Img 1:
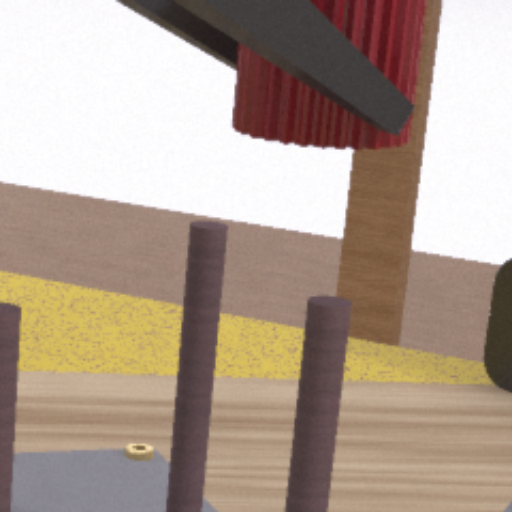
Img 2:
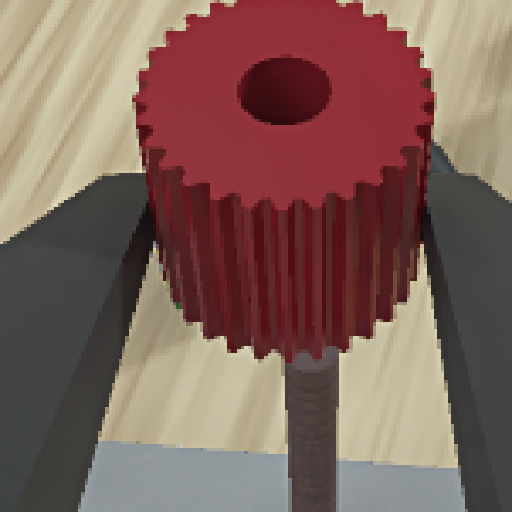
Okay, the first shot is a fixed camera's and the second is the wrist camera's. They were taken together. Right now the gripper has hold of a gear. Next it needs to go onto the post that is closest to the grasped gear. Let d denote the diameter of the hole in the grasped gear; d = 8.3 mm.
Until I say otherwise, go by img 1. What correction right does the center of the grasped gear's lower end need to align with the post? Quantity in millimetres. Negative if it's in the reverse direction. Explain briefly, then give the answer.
Lower end at [319, 133], post at [329, 301]
Gap along the axis ≈ 25.5 mm
Pushed straight on, it lands at [302, 299]
Its miss has a component of 27.9 px left
Scale that way ≈ 6.53 px/mm
Offset = 27.9 / 6.53 = 4.3 mm
=> 4.3
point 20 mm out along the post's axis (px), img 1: [344, 172]
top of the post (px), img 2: [310, 346]
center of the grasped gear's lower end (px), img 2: [290, 249]
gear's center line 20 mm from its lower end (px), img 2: [285, 120]
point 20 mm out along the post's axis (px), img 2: [309, 249]
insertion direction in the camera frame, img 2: [0.00, 0.66, 0.75]
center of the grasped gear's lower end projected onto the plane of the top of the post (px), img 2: [295, 375]
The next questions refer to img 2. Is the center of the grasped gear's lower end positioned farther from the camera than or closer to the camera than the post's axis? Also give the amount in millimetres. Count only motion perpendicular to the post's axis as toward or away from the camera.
closer, 3.8 mm
